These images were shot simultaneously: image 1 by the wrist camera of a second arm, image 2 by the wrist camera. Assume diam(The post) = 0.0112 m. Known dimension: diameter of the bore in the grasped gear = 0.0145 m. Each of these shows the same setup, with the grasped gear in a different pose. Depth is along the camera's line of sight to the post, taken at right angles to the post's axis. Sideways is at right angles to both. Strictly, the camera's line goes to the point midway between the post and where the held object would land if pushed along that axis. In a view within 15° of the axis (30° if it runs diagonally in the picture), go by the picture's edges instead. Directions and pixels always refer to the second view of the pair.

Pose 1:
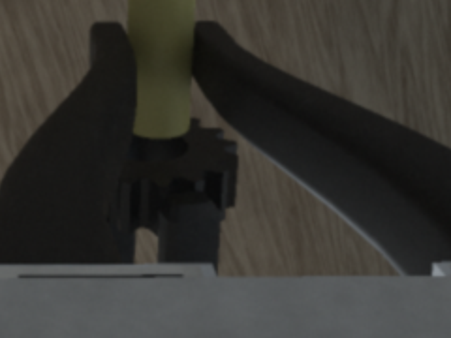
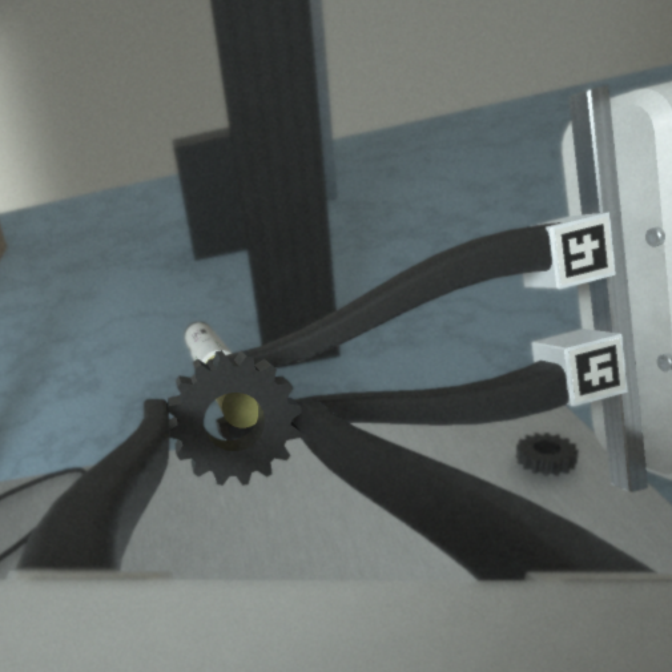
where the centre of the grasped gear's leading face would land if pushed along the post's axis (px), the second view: (227, 407)
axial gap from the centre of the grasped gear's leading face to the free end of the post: 6 mm

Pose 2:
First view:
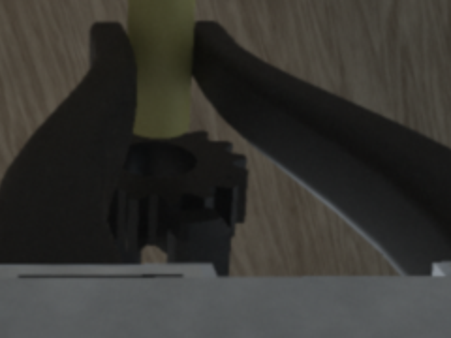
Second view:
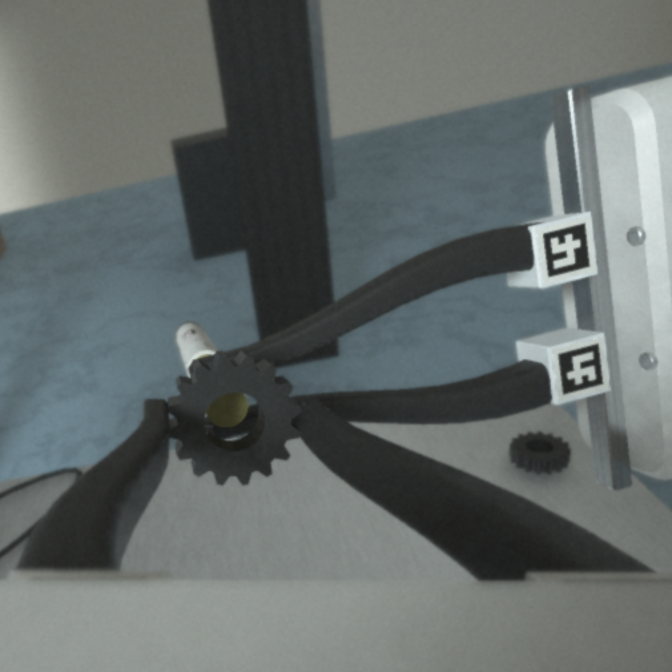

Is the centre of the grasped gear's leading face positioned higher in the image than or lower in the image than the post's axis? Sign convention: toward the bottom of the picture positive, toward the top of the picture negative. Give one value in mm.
0
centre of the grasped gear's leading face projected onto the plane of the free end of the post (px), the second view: (226, 406)
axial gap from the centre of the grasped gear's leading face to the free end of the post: 6 mm

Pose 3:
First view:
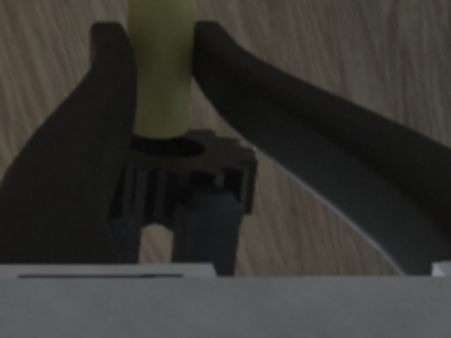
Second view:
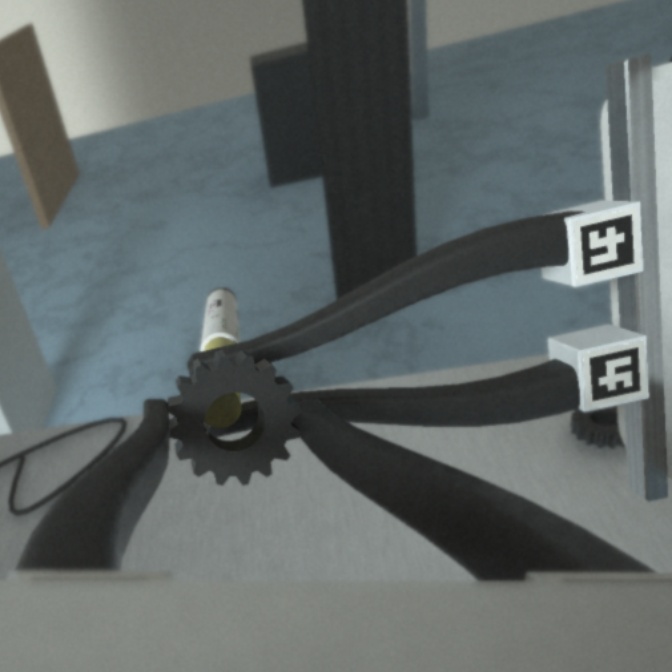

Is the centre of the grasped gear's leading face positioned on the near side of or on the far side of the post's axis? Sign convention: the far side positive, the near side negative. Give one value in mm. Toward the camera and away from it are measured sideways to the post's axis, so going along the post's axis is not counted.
0
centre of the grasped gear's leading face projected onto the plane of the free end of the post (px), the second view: (229, 409)
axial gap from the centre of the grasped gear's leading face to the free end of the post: 3 mm

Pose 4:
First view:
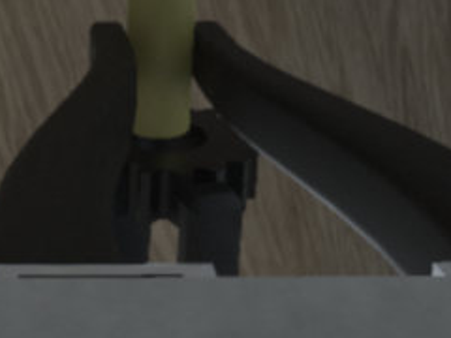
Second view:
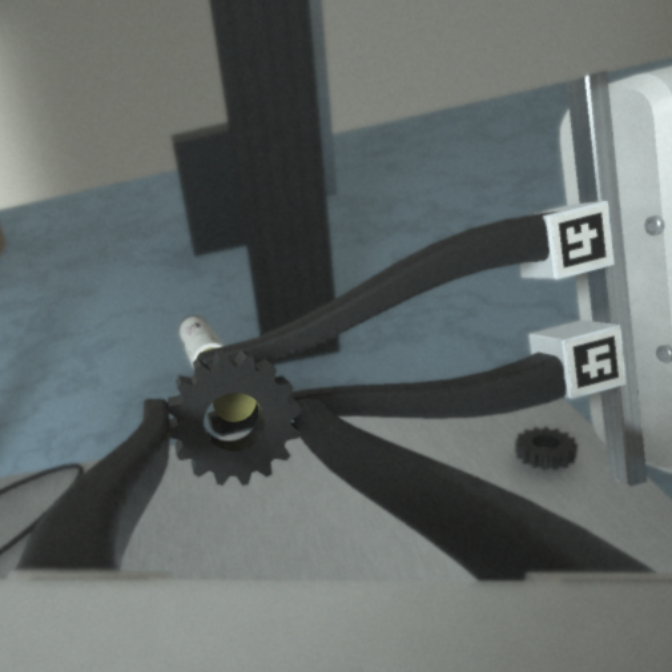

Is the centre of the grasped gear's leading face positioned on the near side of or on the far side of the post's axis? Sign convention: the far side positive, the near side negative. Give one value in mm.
1
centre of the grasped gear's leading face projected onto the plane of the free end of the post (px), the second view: (228, 410)
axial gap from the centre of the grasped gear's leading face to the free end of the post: 3 mm

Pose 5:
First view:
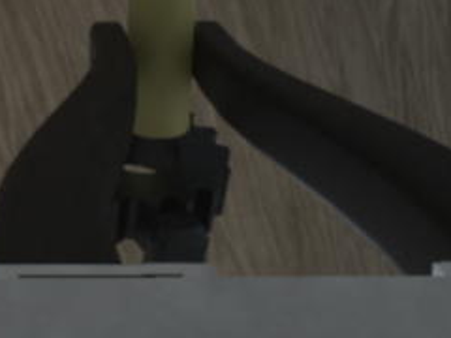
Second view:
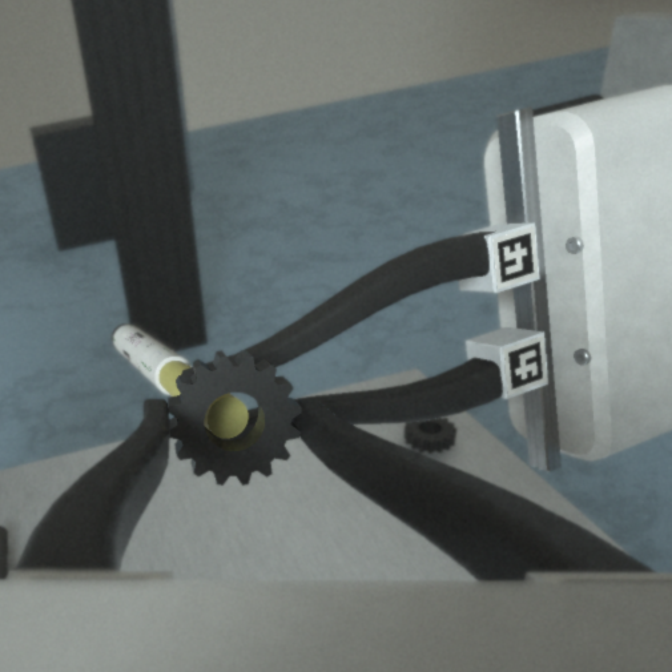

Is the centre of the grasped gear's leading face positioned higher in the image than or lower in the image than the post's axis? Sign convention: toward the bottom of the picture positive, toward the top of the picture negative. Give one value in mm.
-3
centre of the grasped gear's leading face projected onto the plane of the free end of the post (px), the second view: (224, 408)
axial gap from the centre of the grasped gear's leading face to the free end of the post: 4 mm

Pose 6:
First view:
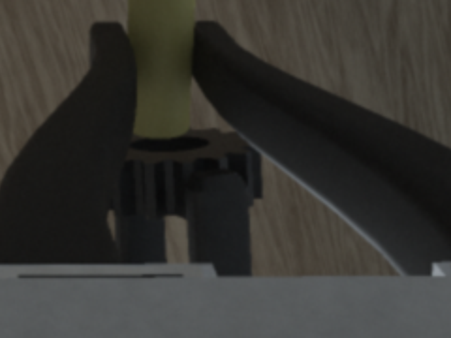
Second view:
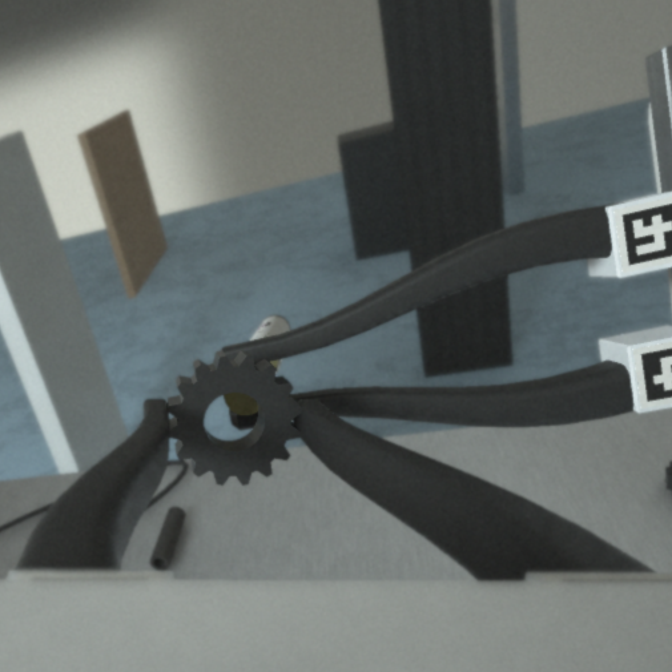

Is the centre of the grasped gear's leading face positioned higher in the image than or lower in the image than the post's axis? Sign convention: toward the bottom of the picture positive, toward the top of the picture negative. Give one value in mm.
4
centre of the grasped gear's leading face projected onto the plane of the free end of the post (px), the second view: (232, 408)
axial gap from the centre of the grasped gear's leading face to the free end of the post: 5 mm
